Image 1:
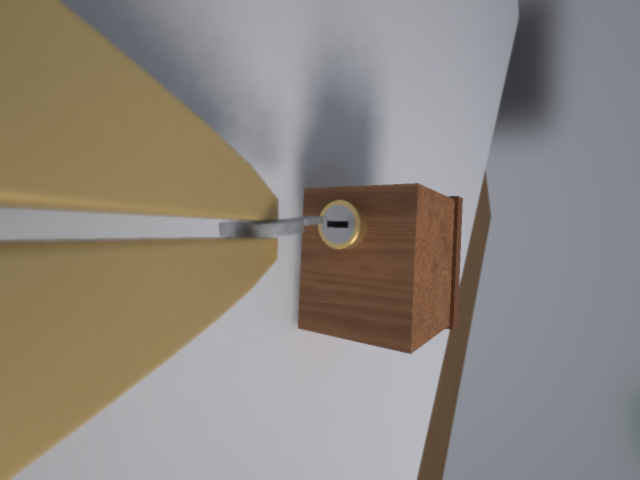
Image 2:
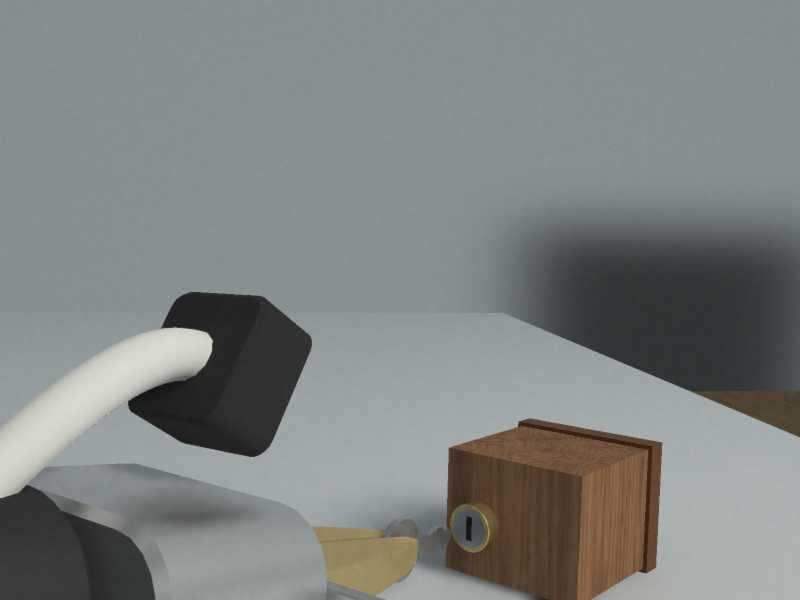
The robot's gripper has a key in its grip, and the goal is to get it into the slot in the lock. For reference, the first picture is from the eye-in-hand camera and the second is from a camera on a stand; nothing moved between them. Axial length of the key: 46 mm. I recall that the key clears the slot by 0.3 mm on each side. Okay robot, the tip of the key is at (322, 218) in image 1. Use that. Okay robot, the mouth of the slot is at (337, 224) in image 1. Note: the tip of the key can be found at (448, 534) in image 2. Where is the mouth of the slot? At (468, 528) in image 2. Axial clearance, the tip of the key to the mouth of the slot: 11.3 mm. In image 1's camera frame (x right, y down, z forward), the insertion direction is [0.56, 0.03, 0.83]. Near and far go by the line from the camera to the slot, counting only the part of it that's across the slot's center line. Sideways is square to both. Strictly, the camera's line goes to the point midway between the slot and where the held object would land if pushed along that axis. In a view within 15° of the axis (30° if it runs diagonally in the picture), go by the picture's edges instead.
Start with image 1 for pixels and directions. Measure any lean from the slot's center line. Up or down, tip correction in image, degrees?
Down 7°
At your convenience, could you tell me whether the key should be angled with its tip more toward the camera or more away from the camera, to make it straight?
Toward
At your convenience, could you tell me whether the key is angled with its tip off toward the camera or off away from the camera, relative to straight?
Away
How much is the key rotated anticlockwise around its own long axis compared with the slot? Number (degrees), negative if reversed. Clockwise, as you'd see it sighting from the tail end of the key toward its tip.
1
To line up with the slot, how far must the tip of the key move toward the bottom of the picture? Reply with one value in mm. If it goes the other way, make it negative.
1
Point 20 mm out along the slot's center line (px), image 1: (306, 221)
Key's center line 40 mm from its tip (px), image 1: (251, 228)
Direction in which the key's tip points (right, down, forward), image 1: [0.45, -0.10, 0.89]
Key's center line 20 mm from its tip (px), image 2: (421, 542)
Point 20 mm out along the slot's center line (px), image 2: (437, 541)
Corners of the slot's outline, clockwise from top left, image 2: (466, 516), (472, 517), (471, 541), (465, 539)
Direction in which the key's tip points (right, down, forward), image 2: [0.53, 0.05, 0.85]
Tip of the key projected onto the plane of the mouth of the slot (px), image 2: (465, 527)
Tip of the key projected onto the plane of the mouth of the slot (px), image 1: (338, 220)
